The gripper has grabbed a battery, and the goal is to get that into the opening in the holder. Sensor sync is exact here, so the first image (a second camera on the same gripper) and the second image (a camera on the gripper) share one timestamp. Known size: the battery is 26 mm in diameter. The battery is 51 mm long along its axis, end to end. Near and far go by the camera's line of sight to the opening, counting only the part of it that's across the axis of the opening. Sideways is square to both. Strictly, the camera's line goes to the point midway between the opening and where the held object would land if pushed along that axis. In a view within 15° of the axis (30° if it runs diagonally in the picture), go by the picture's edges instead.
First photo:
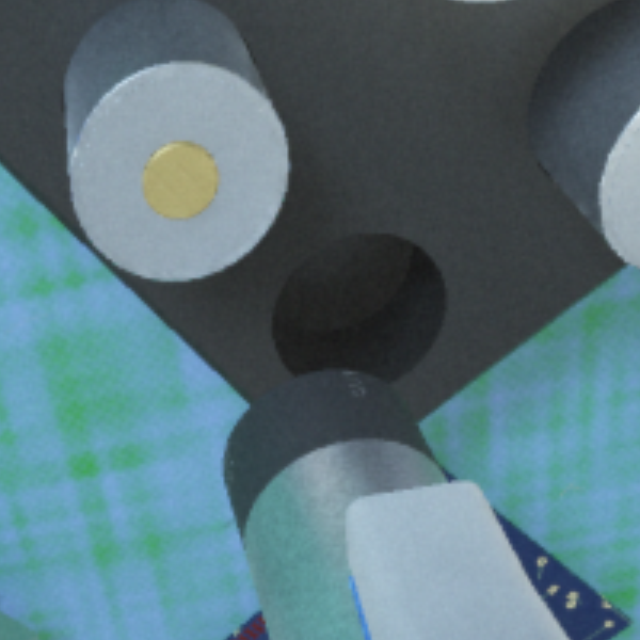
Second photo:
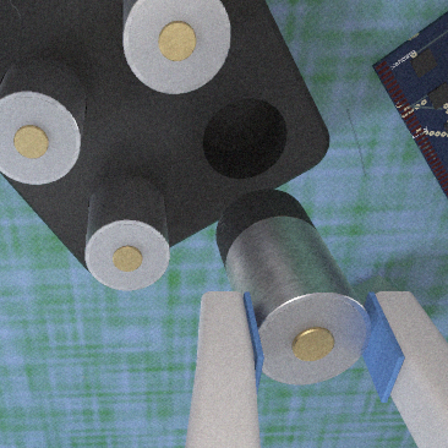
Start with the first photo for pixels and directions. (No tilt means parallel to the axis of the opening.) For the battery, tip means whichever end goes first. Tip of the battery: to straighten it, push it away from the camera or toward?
Away
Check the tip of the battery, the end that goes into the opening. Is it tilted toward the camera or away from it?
Toward the camera
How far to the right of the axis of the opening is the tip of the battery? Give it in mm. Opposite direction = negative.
-12.0
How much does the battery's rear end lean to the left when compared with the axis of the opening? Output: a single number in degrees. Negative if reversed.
-2
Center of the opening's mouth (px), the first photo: [358, 317]
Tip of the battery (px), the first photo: [318, 454]
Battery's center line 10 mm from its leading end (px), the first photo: [335, 498]
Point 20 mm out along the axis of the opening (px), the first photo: [387, 382]
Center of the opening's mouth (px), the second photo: [244, 140]
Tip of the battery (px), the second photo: [260, 230]
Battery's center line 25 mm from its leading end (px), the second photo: [283, 278]
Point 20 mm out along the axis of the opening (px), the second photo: [255, 168]
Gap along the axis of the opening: 34.0 mm
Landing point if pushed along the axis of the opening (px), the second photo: [242, 175]
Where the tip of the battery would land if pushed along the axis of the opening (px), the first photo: [279, 335]
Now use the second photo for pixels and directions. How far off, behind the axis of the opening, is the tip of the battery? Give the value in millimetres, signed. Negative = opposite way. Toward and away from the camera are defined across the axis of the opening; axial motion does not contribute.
11.4
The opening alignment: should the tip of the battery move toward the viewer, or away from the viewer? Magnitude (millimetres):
11.4 mm toward
